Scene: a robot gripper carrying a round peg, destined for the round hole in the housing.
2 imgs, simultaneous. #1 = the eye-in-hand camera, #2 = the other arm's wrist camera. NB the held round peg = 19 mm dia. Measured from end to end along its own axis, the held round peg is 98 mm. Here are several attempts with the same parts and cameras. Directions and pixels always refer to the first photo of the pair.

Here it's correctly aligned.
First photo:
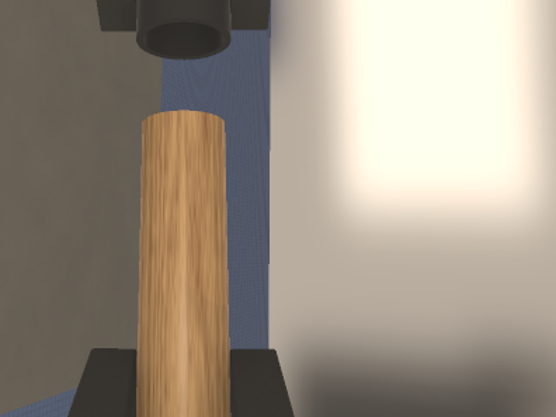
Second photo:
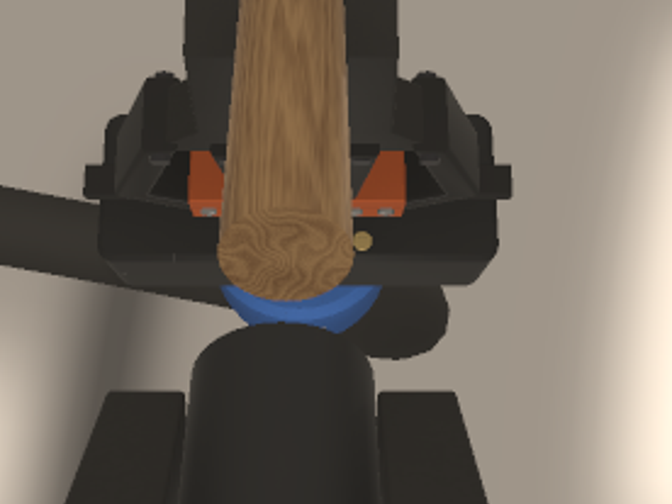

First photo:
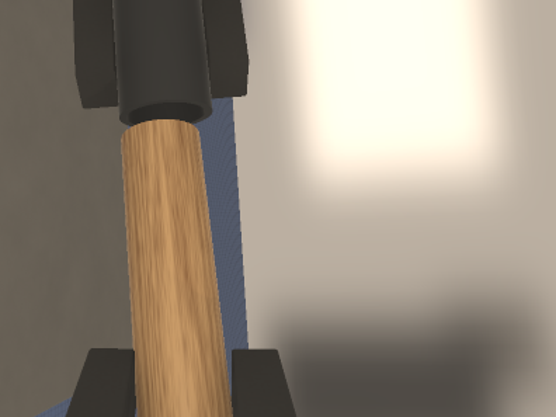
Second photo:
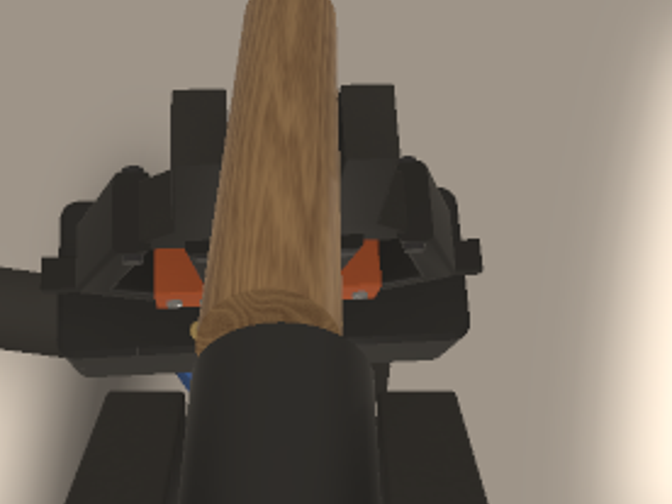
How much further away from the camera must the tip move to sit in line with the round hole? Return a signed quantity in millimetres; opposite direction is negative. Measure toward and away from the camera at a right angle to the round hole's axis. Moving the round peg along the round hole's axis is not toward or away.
0.2
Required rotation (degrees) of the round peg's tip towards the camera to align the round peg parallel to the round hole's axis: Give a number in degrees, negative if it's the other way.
10
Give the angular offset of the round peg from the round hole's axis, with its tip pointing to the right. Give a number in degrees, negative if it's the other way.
-1
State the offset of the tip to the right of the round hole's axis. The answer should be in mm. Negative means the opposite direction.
-1.8
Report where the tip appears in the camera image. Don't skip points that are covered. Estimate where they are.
x=160, y=137
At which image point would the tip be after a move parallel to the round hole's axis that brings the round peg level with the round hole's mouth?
x=158, y=115

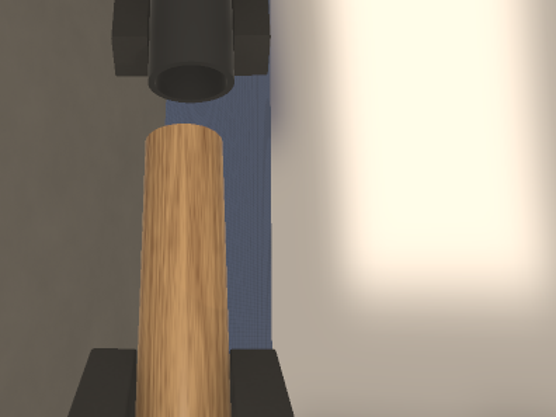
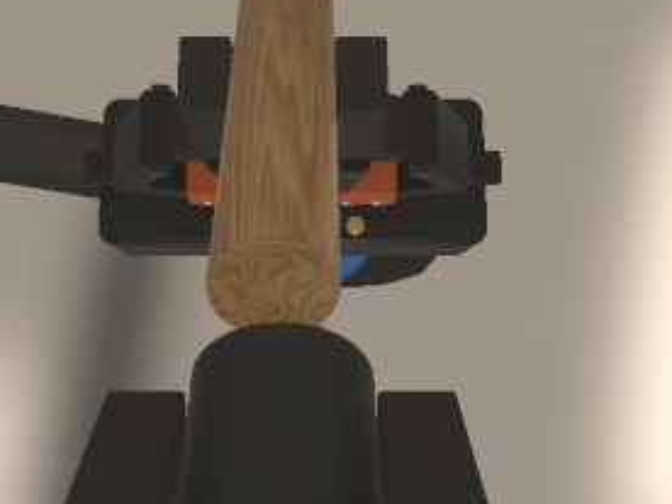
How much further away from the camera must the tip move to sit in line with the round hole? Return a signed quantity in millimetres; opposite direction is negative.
4.1
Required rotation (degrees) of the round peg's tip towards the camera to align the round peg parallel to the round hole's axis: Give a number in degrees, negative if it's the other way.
6
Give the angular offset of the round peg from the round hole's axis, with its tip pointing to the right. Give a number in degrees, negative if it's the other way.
0
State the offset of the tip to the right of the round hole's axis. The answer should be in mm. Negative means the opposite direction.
-1.8
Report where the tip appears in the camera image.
x=183, y=143
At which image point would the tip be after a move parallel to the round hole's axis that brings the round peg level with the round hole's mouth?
x=184, y=75
